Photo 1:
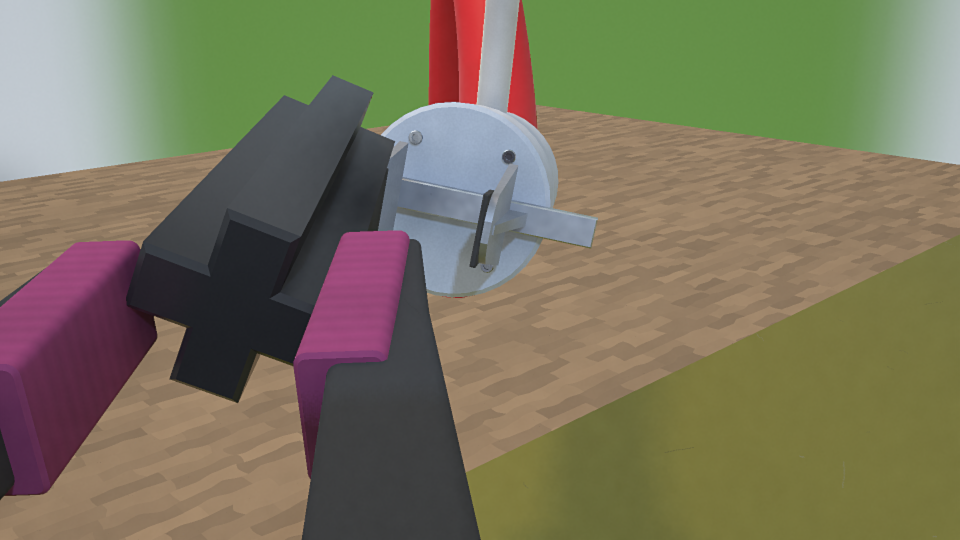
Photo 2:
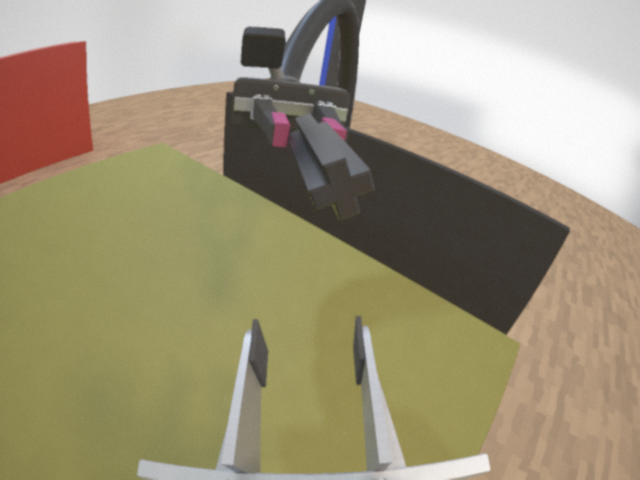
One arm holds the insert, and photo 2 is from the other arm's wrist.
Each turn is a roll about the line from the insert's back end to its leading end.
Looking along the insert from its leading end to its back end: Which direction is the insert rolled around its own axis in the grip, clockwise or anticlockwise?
Anticlockwise
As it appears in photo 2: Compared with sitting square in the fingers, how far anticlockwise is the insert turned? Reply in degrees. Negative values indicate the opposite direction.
25
